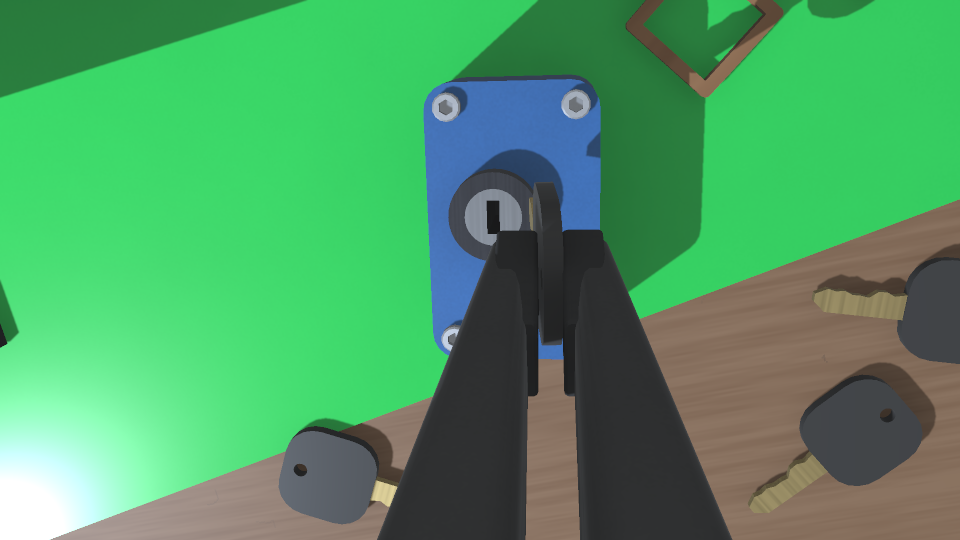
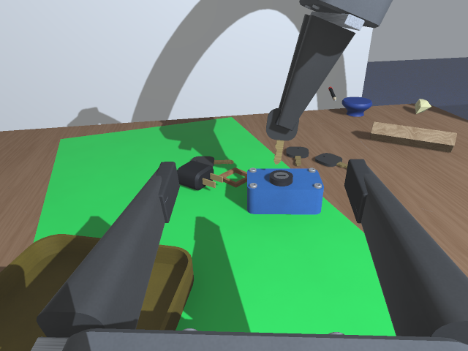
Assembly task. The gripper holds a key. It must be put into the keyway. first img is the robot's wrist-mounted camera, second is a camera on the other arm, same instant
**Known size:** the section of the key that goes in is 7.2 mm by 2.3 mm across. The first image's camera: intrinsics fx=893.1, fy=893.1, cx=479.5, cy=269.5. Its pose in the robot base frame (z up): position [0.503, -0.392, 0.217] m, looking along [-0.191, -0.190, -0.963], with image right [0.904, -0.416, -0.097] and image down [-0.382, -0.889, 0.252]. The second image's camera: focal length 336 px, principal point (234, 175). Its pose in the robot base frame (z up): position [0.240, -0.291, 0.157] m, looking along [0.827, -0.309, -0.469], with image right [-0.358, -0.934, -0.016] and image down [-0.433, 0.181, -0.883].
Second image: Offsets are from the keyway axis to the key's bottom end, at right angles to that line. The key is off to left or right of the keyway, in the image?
Left

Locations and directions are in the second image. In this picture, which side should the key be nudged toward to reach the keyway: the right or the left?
It should be nudged toward the right.

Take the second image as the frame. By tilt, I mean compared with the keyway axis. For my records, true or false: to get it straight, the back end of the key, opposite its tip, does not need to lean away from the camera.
True

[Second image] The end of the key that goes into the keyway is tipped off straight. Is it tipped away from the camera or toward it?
toward

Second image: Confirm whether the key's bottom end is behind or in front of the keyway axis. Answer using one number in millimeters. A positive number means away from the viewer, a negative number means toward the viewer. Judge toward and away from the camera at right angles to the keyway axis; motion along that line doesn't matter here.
9.2

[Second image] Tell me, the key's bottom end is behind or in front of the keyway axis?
behind

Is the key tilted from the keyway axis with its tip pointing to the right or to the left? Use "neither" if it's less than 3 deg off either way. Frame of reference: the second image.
left
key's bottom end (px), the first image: (534, 205)
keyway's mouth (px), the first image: (493, 217)
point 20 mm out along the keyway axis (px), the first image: (485, 236)
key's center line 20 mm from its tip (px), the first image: (540, 234)
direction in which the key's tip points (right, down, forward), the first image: [-0.01, -0.36, 0.93]
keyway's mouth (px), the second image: (281, 175)
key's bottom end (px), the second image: (276, 163)
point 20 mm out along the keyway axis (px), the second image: (282, 154)
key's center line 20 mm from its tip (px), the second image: (279, 142)
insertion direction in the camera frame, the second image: [0.02, 0.88, 0.47]
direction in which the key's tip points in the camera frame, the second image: [-0.10, 0.92, 0.38]
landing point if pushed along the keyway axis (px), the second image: (275, 170)
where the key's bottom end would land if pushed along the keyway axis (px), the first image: (535, 199)
